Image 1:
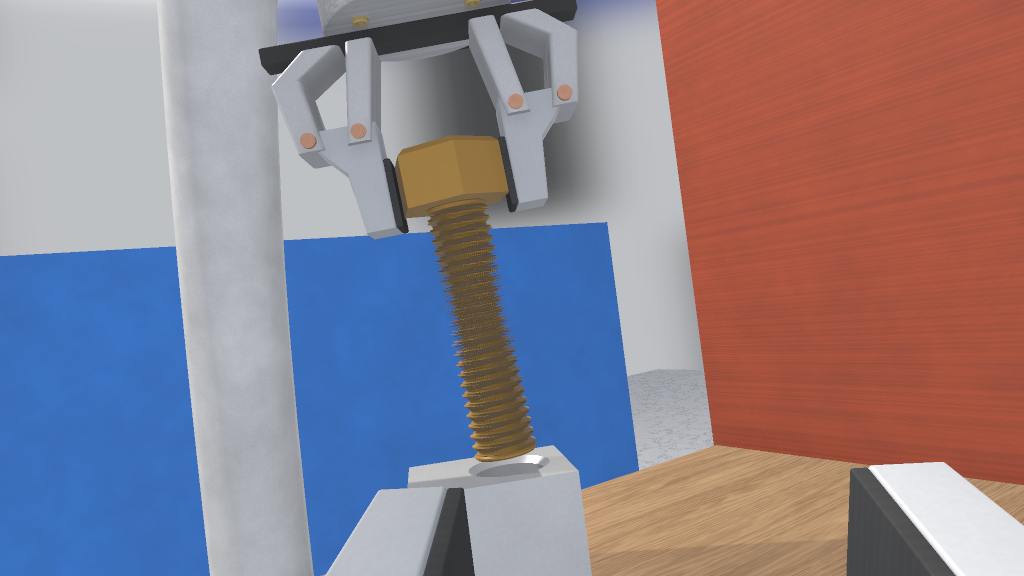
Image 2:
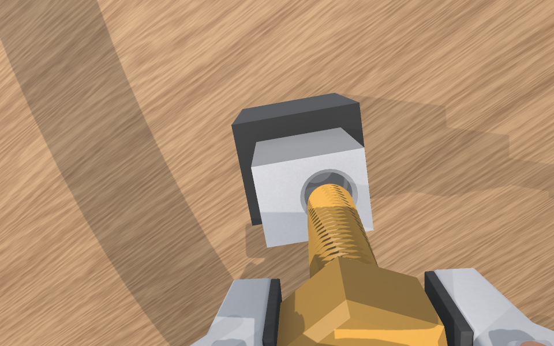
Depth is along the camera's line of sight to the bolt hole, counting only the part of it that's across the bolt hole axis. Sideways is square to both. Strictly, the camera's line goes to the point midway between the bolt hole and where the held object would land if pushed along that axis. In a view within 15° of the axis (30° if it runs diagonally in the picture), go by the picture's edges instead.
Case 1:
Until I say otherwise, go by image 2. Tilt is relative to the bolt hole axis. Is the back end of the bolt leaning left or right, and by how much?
Left, 4°
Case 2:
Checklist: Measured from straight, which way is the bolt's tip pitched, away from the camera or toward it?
The tip is pitched 2° away from the camera.
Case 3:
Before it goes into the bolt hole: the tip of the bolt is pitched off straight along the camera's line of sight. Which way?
Away from the lens
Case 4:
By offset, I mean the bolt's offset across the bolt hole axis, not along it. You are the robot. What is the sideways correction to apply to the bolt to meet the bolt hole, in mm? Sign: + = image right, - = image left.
+1.1 mm
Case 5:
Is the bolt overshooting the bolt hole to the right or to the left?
left
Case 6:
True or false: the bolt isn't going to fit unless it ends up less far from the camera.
True
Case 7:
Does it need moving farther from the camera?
No.
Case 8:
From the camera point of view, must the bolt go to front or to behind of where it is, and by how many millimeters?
To front, 1.7 mm
